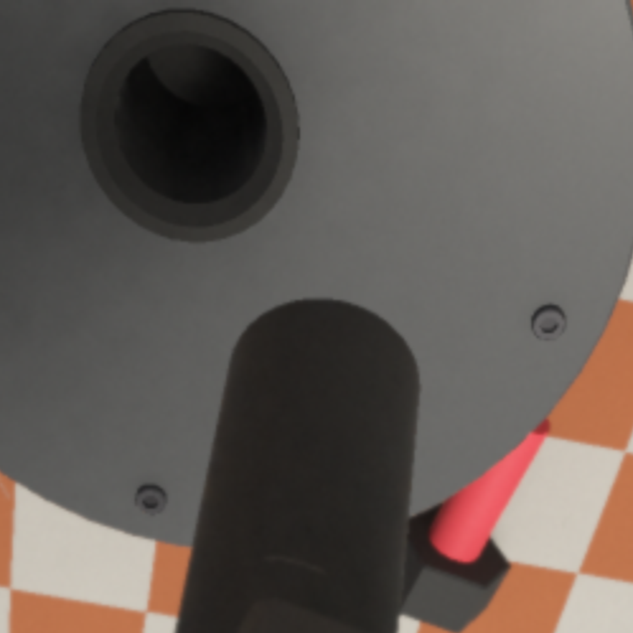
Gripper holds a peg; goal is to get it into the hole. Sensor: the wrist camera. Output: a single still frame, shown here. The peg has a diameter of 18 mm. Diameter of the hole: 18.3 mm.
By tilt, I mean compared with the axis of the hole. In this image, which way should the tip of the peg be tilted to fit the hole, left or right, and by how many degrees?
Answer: Left, 3 degrees
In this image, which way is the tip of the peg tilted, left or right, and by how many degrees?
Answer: Right, 3 degrees
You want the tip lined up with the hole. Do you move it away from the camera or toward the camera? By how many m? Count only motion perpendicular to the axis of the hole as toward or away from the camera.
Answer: 0.003 m away
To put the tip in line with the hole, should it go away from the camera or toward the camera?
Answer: Away
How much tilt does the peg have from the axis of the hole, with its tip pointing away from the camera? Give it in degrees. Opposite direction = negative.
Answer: -8
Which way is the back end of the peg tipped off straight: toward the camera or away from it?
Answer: The back end is tipped away from the camera.
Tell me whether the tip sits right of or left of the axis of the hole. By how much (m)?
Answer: 0.017 m right
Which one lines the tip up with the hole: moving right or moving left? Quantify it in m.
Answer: 0.017 m left
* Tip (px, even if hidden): [325, 371]
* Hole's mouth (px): [189, 133]
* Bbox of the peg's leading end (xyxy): [252, 304, 399, 432]
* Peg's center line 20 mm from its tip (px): [304, 515]
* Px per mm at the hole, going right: 8.5
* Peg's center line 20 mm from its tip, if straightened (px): [319, 490]
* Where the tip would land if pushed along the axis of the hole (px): [337, 131]
